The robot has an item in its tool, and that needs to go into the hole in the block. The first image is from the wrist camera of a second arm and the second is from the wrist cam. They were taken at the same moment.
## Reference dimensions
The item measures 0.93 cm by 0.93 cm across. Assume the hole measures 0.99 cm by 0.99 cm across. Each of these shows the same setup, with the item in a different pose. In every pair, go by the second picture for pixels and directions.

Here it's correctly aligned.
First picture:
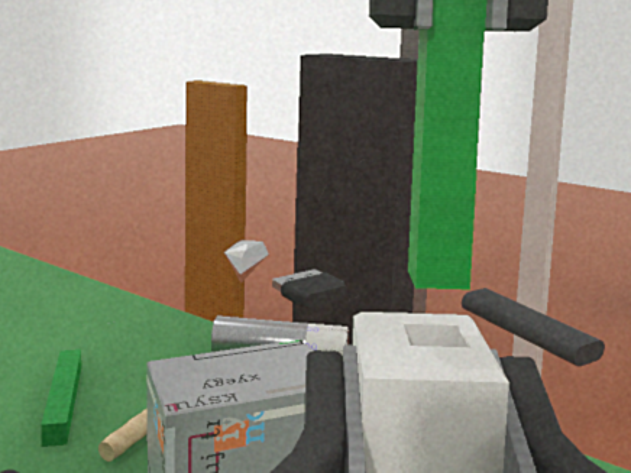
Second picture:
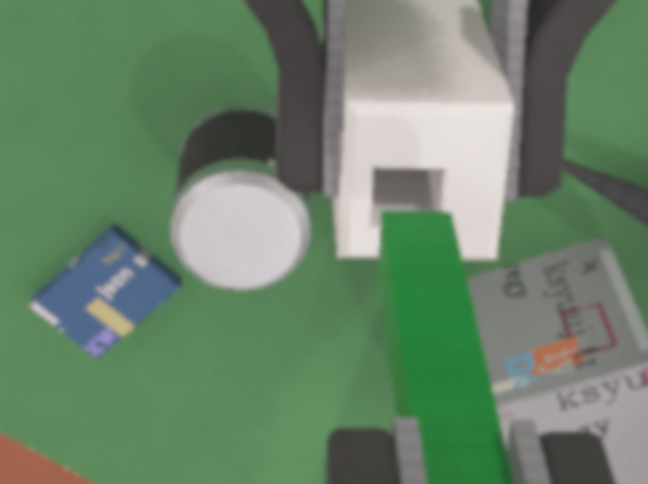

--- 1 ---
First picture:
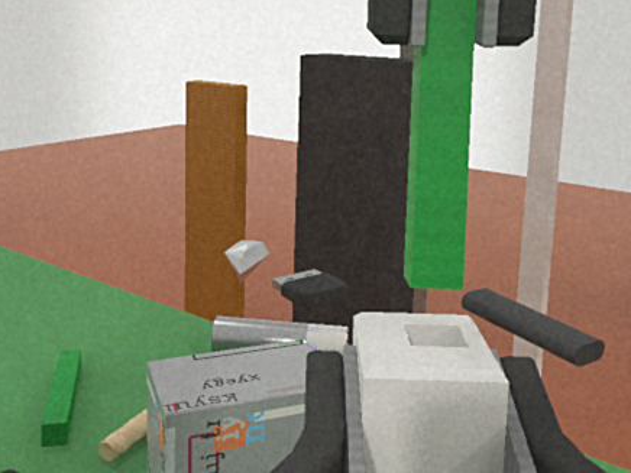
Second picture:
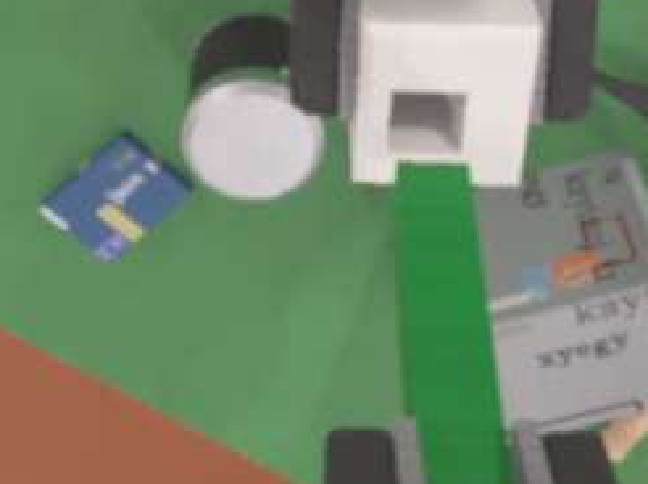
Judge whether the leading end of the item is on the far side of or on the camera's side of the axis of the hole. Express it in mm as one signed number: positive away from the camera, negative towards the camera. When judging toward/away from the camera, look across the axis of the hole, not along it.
4.6
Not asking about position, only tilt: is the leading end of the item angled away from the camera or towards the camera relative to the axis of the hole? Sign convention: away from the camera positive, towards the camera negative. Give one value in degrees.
-6
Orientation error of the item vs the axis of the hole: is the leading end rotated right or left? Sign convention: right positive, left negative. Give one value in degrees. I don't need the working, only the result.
2
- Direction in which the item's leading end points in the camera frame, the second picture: [0.04, -0.60, 0.80]

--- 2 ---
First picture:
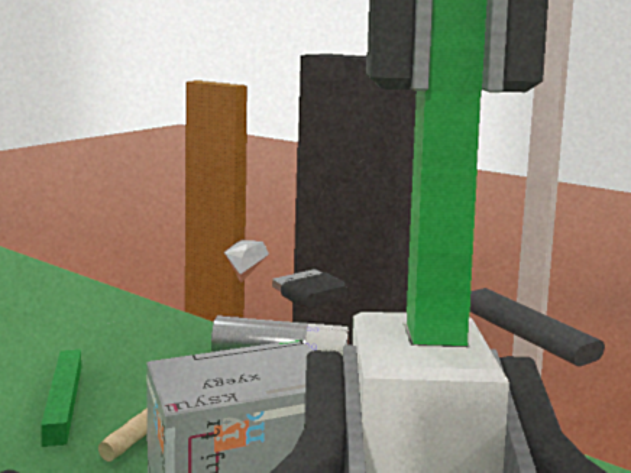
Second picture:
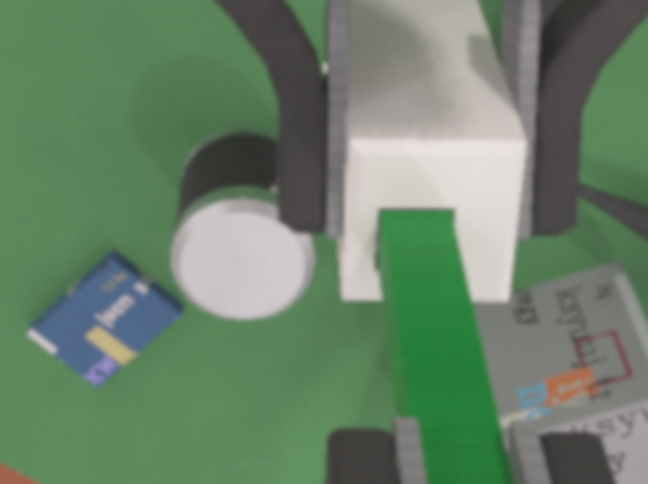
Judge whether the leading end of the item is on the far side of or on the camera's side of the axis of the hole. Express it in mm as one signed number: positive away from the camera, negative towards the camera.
-0.2
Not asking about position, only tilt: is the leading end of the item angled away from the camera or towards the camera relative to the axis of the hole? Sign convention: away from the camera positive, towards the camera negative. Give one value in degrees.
0
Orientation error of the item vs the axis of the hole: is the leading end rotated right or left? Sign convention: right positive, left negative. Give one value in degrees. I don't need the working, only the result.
0
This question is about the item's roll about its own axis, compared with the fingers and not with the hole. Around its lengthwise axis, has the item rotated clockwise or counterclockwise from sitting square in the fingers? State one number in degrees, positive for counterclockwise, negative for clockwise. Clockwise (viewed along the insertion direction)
0
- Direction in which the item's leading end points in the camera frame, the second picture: [0.01, -0.44, 0.90]

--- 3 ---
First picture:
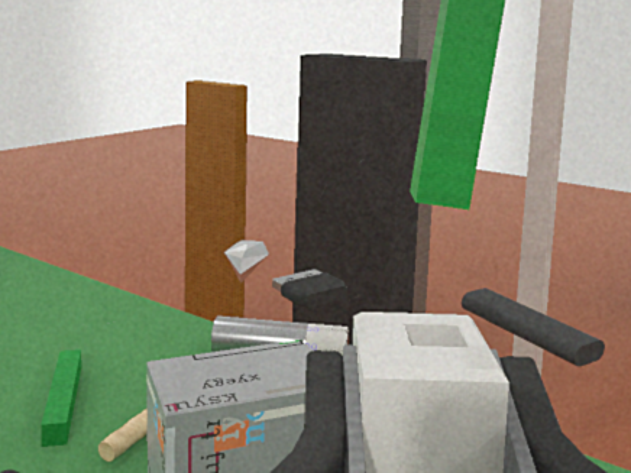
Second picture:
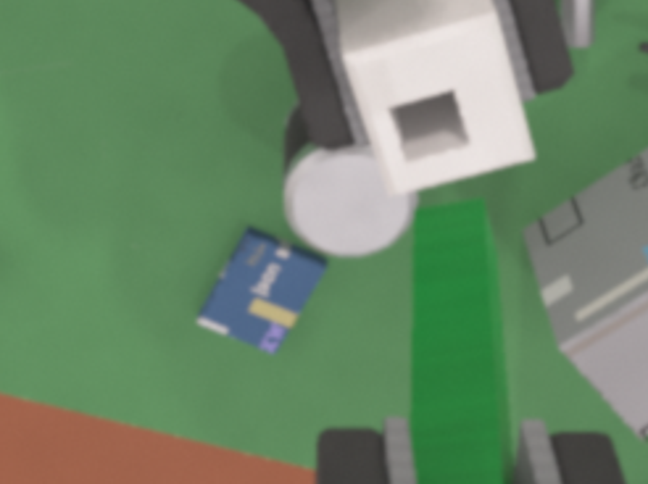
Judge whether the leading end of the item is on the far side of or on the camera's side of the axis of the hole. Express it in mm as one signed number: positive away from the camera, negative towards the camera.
2.6
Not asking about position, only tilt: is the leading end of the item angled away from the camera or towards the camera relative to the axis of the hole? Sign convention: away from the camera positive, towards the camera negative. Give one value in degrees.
0
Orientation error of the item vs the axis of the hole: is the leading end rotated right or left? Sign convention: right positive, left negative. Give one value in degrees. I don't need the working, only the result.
6
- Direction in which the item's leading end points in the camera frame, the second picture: [0.11, -0.47, 0.88]

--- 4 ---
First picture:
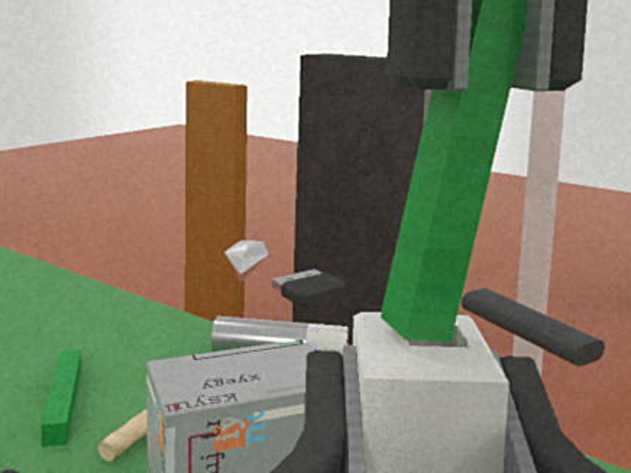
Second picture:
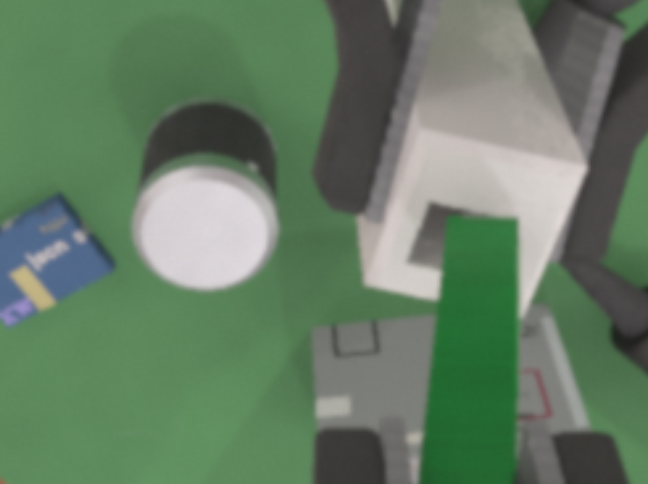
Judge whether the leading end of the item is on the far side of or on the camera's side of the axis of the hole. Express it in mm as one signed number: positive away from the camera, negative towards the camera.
1.1
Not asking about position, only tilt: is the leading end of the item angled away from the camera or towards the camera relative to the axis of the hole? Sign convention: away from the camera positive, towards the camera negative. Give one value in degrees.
3
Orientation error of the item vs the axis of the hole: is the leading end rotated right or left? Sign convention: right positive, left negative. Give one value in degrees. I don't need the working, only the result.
10
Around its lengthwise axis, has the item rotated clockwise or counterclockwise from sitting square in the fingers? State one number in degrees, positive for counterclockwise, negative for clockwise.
7
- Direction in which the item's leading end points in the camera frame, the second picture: [0.19, -0.42, 0.89]
